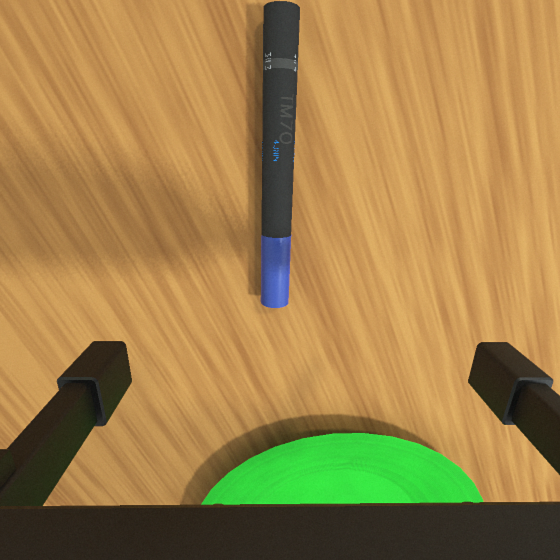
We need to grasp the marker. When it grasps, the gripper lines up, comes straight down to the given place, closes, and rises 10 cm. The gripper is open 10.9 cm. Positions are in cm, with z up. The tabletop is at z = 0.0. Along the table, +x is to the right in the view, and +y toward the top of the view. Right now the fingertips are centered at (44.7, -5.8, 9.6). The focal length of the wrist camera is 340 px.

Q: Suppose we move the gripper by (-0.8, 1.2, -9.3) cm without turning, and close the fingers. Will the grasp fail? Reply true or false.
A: false
